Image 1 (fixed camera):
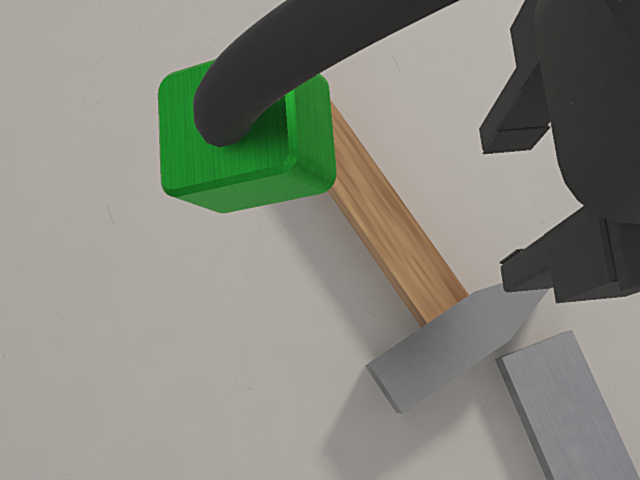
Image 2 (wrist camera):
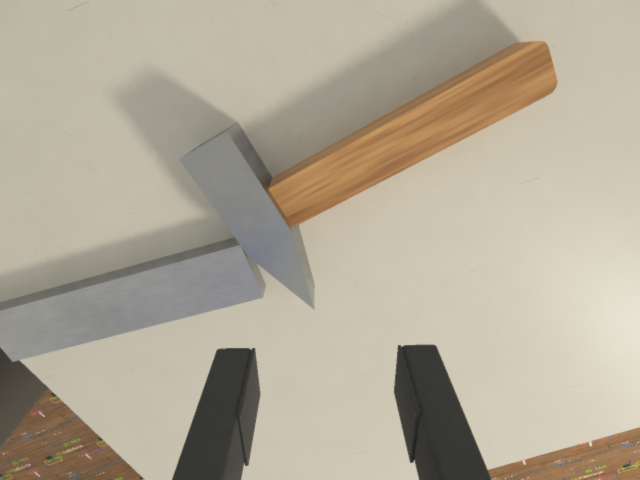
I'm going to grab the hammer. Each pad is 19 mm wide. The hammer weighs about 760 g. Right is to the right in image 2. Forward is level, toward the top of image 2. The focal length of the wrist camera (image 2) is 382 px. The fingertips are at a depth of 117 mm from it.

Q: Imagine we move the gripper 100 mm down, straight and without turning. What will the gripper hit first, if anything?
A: Nothing

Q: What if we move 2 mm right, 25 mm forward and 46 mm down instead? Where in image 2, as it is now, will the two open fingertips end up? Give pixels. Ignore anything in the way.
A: (275, 235) and (383, 233)

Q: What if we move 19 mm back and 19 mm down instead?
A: (268, 372) and (381, 369)

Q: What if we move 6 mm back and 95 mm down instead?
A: (283, 248) and (361, 247)

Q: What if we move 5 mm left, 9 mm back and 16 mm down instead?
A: (253, 356) and (371, 354)

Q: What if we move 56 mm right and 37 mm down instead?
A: (414, 300) and (520, 298)

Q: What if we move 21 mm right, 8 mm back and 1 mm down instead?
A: (327, 387) and (458, 385)

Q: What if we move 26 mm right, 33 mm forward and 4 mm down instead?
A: (344, 270) and (496, 267)

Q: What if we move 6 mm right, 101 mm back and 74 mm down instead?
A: (296, 406) and (367, 405)
